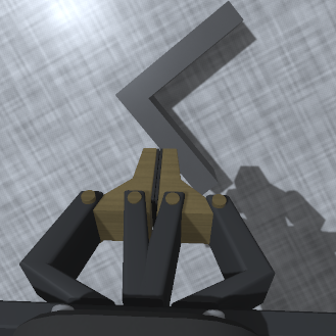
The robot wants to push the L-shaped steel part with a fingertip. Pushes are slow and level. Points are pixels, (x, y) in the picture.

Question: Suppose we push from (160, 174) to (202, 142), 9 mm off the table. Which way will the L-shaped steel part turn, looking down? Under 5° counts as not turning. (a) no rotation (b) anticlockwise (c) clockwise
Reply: b
